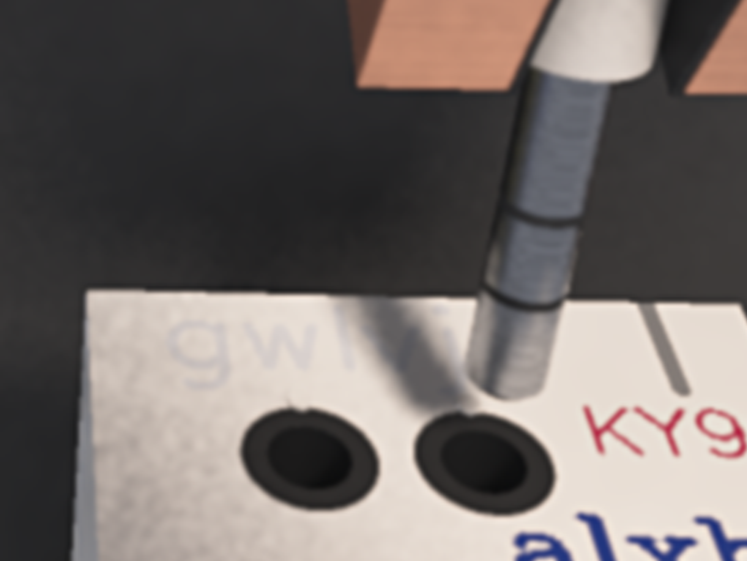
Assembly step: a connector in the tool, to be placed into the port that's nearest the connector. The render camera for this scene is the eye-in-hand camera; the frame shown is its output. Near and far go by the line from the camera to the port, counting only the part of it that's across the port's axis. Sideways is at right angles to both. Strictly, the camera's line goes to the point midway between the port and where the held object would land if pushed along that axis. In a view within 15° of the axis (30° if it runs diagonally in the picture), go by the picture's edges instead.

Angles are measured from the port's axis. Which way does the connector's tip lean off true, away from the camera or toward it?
Toward

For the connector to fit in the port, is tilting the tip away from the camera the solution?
Yes

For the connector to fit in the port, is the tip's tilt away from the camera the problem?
No
